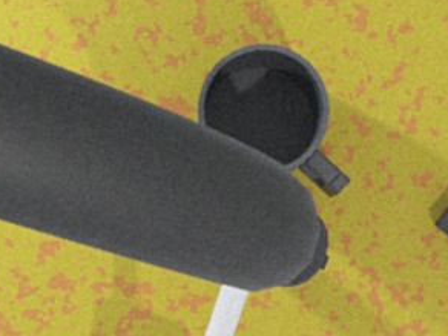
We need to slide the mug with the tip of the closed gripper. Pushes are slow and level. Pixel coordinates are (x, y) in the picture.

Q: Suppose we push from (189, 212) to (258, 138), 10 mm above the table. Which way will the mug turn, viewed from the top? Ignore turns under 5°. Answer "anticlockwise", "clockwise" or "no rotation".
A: no rotation
